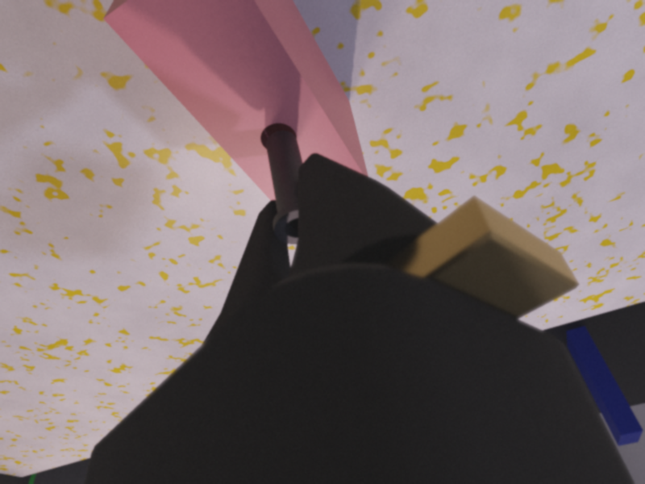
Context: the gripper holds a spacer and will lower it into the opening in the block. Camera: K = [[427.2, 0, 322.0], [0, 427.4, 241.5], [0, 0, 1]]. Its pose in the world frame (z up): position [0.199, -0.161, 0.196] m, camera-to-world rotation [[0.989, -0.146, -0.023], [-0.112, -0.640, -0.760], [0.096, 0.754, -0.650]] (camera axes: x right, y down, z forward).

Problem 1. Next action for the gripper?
Tilt the spacer's tail end 6° to the left, pivoting on its leading end. Move the spacer 0.8 mm to the left and 0.7 mm nearer to the camera. Then push it straight in.
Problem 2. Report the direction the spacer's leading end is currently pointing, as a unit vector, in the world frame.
[-0.09, 0.03, -1.00]
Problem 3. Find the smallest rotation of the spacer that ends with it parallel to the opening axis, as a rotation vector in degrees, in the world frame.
[-2, -5, 0]
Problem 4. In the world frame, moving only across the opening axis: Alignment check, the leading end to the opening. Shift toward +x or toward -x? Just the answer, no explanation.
-x
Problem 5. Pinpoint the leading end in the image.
(281, 144)
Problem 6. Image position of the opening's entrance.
(278, 138)
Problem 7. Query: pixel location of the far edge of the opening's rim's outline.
(279, 153)
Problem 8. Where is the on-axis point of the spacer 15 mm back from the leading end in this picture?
(289, 180)
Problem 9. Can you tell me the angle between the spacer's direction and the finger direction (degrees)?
6
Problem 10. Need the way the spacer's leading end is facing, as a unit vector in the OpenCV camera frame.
[-0.19, -0.76, 0.63]
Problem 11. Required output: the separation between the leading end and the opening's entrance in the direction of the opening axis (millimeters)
1.6
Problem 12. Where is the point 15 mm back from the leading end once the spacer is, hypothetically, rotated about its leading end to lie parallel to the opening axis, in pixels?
(283, 179)
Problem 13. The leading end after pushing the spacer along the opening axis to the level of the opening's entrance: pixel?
(281, 140)
